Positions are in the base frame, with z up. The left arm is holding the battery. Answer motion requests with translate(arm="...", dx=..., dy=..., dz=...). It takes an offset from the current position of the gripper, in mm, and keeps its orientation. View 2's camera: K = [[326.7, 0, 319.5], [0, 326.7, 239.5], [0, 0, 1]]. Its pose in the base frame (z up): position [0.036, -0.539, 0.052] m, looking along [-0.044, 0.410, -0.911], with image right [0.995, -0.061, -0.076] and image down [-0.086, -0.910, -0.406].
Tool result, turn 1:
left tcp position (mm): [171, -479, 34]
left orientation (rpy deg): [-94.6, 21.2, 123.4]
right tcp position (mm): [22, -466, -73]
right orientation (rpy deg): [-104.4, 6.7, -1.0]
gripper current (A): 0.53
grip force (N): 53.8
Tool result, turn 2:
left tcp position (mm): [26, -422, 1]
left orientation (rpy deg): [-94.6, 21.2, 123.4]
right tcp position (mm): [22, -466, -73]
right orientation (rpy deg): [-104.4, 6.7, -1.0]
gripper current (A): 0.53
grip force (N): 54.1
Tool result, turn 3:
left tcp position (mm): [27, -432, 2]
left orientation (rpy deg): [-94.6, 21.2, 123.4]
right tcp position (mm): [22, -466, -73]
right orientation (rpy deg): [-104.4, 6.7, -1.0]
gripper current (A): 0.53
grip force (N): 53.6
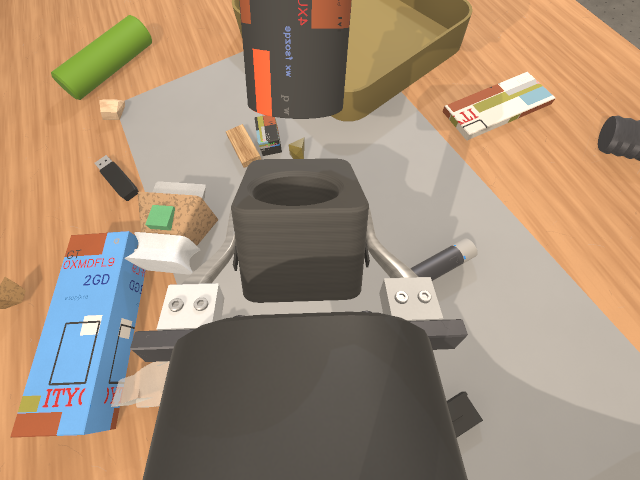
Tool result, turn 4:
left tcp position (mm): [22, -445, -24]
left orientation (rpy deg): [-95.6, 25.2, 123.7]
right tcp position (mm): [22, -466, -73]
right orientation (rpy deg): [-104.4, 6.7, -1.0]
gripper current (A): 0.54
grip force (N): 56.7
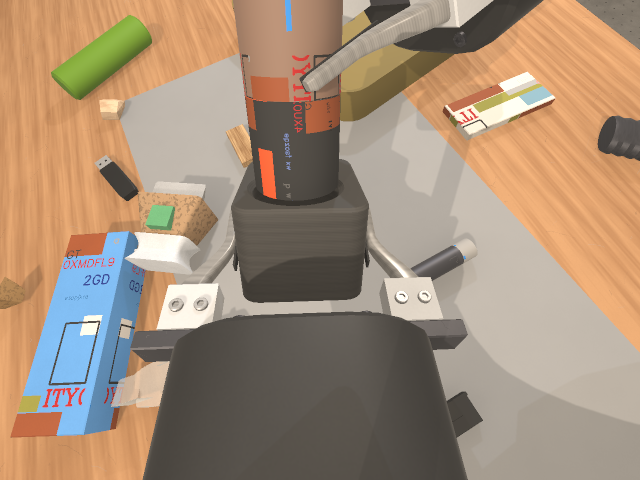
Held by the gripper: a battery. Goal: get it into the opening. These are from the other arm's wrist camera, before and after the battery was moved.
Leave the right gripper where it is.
translate(arm="right", dx=0, dy=0, dz=0)
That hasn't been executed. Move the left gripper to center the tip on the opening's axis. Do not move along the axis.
translate(arm="left", dx=-1, dy=0, dz=0)
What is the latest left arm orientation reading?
[-95.6, 25.2, 123.7]
